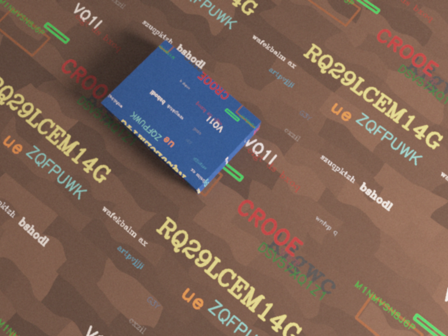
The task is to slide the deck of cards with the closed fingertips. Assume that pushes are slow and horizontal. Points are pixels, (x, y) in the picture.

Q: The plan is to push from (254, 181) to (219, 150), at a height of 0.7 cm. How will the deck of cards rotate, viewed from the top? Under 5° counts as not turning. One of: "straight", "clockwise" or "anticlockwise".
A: straight
